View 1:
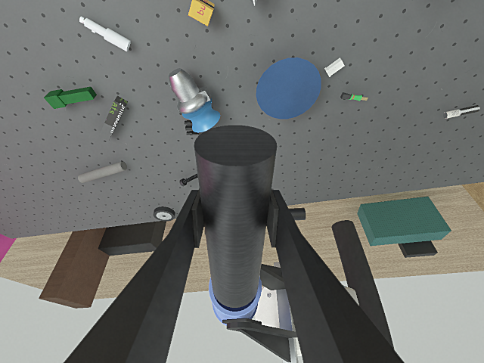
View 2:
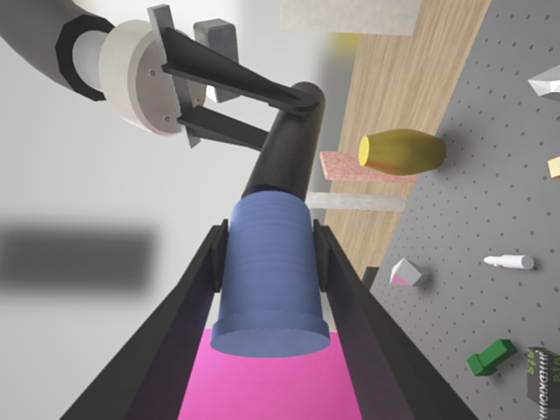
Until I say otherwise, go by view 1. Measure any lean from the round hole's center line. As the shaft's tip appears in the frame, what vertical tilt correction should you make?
Tip tilted up
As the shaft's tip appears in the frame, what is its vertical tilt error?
Tip tilted down
